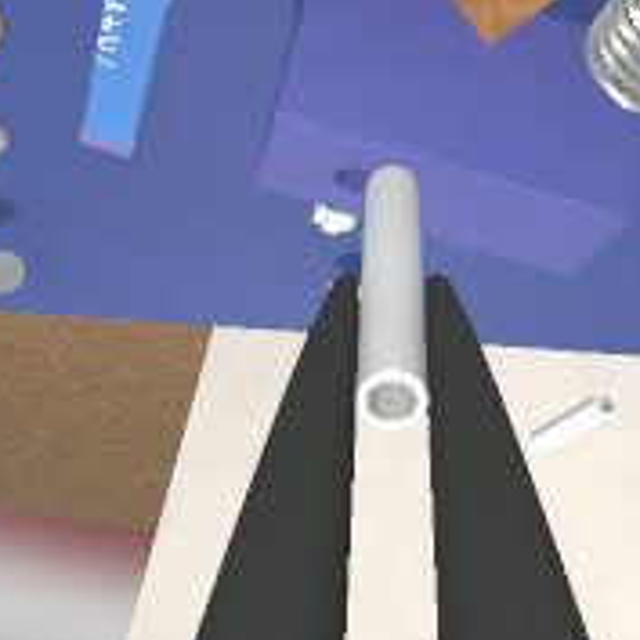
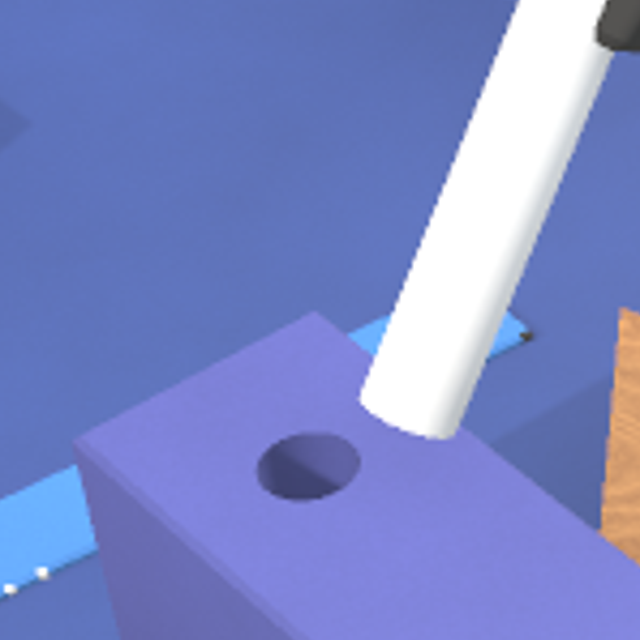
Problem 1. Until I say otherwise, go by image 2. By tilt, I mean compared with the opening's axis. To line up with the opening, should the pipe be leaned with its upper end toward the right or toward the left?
Its upper end should be leaned toward the left.

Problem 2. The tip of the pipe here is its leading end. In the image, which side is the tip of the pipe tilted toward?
Left

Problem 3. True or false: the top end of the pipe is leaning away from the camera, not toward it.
True

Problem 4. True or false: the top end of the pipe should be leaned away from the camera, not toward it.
False

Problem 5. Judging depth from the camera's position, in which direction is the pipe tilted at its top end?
Away from the camera's position

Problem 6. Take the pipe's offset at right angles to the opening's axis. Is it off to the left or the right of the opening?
right

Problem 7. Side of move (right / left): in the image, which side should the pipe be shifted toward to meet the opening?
Left

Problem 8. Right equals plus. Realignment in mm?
-11.1 mm
